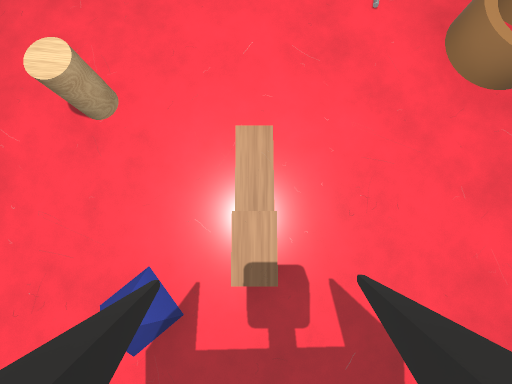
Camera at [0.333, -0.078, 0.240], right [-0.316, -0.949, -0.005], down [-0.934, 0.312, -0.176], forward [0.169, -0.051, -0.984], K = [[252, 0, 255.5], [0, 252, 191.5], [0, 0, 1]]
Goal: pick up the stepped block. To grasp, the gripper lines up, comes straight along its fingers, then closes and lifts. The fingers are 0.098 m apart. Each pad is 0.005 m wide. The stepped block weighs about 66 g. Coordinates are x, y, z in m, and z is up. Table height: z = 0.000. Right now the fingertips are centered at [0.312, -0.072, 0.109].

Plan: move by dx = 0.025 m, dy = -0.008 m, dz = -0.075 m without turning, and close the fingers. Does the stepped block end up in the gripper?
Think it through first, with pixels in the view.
Open fingertips: [196, 232] and [317, 229]
Their height above the table: 0.034 m
Way in: clear.
The fingers overlap it by 0.004 m from their tips.
Width at the pads: 0.036 m
Once gripped, the pads press on it head-on.
Weight: about 66 g
Center of mass: [254, 222]
The pads can hold that.
Answer: Yes

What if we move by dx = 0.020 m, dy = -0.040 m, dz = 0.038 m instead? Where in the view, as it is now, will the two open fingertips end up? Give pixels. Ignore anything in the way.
[211, 212] and [477, 205]

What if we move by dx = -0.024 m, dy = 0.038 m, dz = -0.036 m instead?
[131, 332] and [291, 328]

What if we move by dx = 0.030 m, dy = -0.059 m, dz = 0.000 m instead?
[254, 189] and [439, 184]

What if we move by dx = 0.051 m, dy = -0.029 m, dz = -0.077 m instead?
[212, 194] and [329, 191]
